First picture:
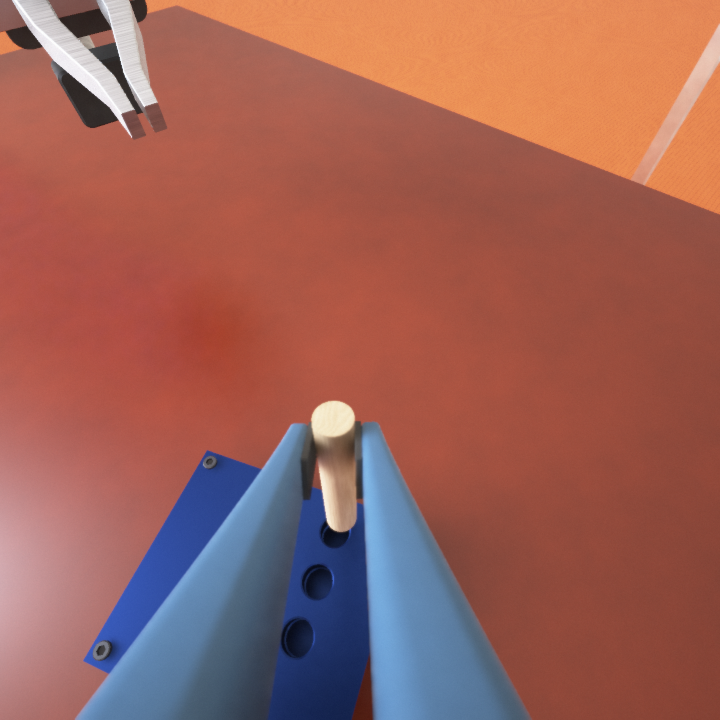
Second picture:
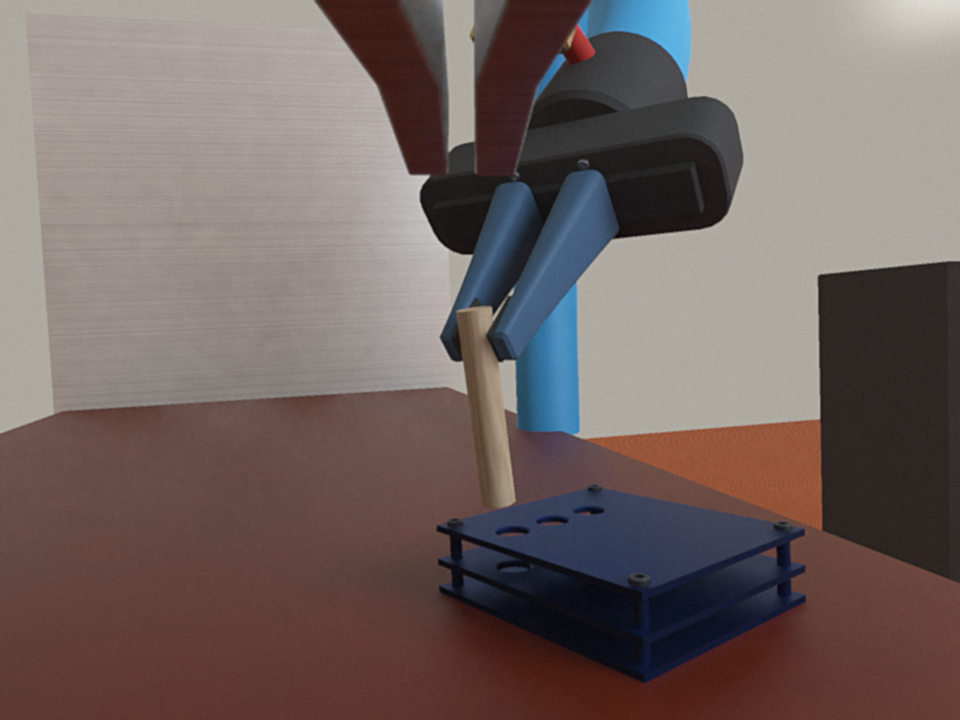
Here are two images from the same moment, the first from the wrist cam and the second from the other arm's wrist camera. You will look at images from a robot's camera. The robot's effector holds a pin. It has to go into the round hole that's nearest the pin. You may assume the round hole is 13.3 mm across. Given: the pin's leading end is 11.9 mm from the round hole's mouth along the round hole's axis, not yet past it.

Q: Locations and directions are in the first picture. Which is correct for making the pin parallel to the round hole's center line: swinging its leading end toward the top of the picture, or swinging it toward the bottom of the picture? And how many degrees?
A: up, 8°

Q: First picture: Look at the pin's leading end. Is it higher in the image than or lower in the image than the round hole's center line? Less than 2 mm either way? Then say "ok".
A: higher

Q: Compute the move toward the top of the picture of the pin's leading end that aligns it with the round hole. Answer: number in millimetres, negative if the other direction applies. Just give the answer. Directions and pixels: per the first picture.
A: -3

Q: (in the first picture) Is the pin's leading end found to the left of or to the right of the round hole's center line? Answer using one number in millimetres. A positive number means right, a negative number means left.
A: 4

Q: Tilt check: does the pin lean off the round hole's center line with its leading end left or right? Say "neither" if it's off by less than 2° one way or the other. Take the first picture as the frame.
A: neither
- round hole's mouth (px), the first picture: (335, 531)
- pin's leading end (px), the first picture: (341, 516)
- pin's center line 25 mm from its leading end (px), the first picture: (339, 491)
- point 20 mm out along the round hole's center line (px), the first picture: (332, 520)
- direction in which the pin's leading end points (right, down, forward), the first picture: [0.00, 0.68, 0.73]
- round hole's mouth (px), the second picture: (512, 530)
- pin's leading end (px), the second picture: (498, 501)
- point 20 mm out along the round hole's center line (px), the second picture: (510, 480)
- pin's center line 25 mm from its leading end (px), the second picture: (490, 439)
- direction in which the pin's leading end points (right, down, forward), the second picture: [0.12, 0.98, 0.16]
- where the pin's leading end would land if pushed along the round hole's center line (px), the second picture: (499, 532)
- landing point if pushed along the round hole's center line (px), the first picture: (342, 523)

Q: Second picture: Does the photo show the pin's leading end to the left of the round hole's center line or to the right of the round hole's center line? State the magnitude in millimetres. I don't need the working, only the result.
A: left, 5 mm

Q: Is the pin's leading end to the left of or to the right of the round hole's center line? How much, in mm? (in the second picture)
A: left, 5 mm
